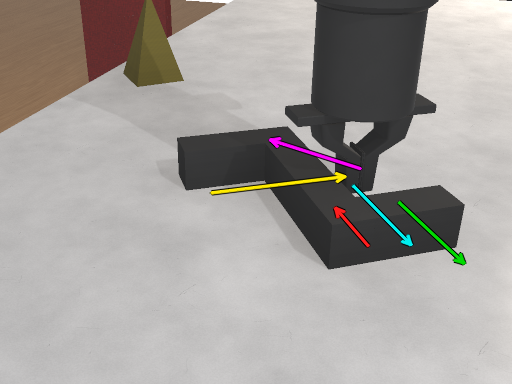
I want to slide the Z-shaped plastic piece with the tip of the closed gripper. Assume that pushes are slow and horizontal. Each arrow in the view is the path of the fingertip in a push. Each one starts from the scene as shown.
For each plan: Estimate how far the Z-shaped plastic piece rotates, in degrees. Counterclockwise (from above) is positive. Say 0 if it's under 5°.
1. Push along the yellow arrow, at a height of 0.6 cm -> -36
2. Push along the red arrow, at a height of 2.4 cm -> 0
